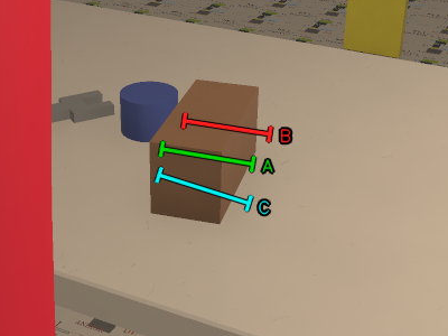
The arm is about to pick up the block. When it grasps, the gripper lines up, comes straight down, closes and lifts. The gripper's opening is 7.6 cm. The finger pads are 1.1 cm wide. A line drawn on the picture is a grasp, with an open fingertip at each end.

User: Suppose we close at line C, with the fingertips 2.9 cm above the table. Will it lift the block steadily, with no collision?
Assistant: No.
